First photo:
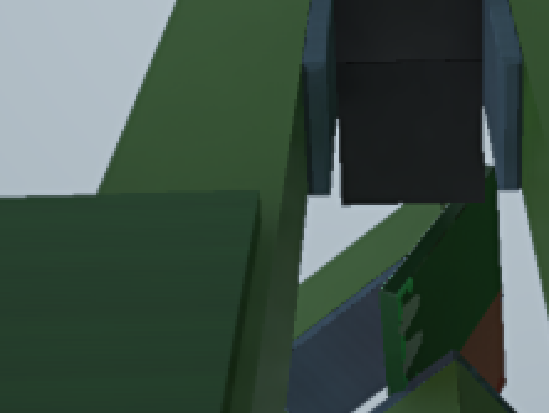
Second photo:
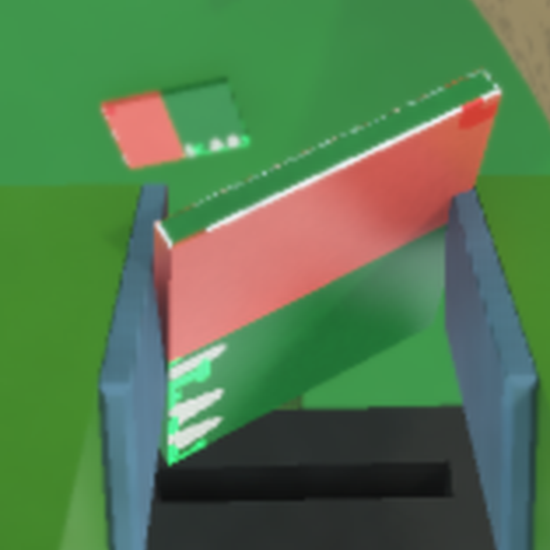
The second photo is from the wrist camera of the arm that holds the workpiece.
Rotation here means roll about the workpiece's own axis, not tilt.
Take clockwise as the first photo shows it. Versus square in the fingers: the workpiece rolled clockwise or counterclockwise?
Clockwise
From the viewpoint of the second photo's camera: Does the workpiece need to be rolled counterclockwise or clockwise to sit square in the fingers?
Clockwise
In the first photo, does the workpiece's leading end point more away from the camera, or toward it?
Toward
